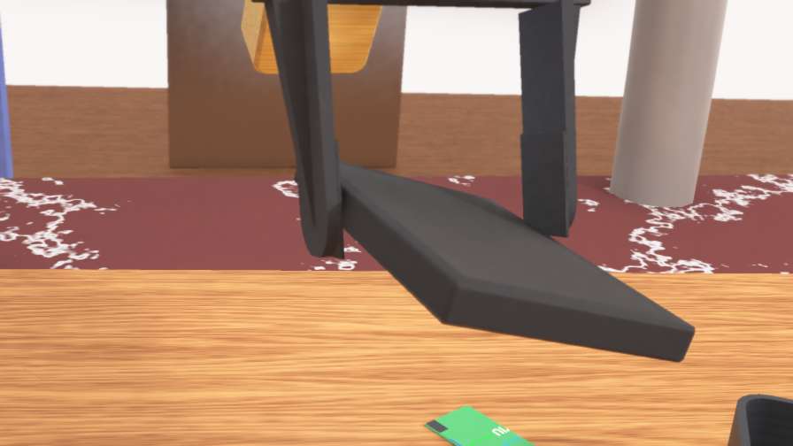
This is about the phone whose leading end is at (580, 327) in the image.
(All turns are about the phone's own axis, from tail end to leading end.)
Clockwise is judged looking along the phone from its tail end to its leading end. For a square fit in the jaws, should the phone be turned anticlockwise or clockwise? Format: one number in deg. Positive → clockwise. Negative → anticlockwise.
+16
